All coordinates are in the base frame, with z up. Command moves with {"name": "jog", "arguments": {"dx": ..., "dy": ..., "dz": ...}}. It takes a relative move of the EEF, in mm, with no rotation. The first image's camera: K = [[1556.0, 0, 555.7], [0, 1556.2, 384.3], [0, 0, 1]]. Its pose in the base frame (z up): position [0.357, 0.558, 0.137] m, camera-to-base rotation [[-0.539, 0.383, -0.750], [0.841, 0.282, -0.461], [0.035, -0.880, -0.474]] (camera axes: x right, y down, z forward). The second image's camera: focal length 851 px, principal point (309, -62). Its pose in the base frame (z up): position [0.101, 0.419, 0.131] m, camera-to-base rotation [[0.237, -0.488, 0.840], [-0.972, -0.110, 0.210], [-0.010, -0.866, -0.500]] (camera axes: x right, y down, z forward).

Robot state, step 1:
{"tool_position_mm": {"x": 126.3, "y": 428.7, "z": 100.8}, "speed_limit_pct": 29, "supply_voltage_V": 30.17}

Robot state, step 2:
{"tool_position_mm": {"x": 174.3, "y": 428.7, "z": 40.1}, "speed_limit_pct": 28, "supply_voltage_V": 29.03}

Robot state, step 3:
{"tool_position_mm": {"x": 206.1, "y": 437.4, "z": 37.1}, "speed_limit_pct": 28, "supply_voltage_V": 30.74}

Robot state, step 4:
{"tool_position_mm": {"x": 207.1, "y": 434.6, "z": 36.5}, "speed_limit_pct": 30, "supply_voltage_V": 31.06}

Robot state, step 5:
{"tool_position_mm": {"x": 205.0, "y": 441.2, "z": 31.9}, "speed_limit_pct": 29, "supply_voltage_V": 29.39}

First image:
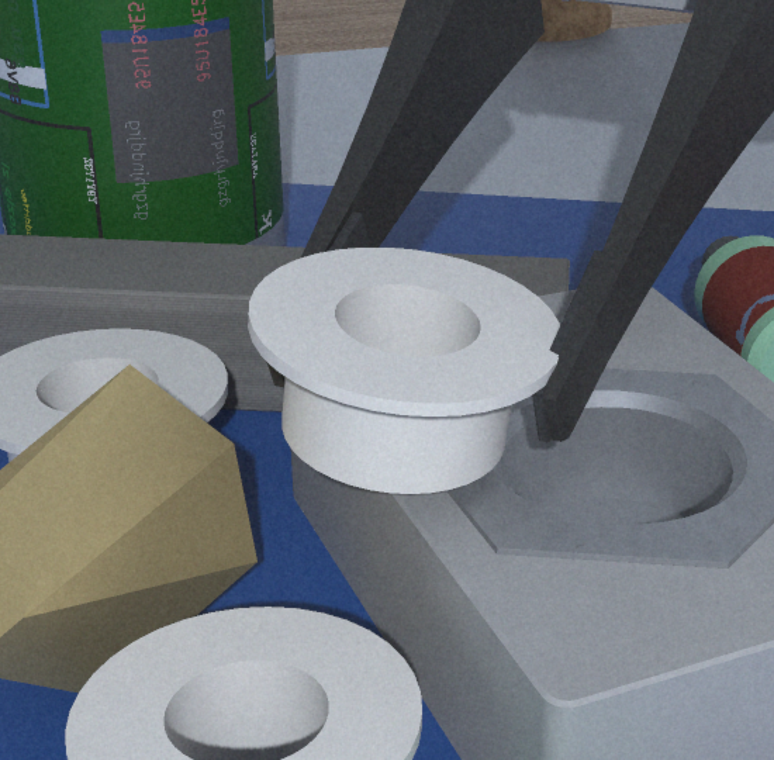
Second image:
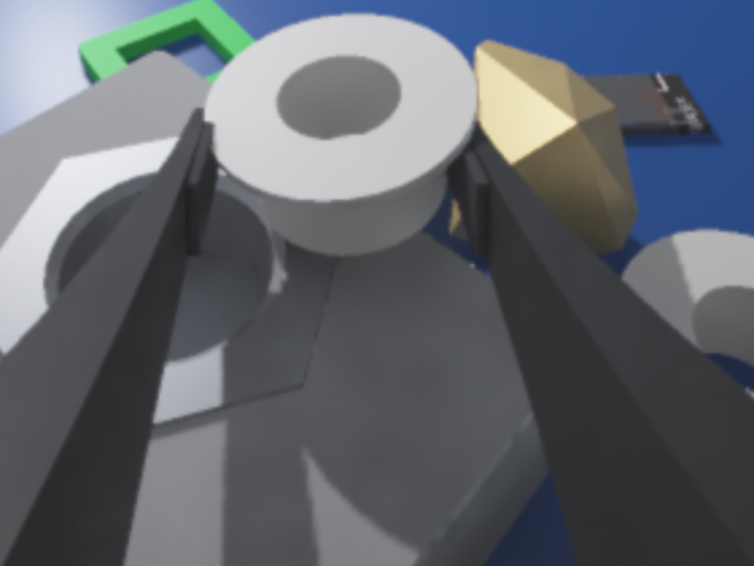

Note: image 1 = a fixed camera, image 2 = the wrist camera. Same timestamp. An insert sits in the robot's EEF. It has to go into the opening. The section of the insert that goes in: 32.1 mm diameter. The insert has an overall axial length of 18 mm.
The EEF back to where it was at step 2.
{"name": "jog", "arguments": {"dx": -30.7, "dy": -12.5, "dz": 8.2}}

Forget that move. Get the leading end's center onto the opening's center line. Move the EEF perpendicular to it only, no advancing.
{"name": "jog", "arguments": {"dx": -19.3, "dy": 26.1, "dz": 0.0}}
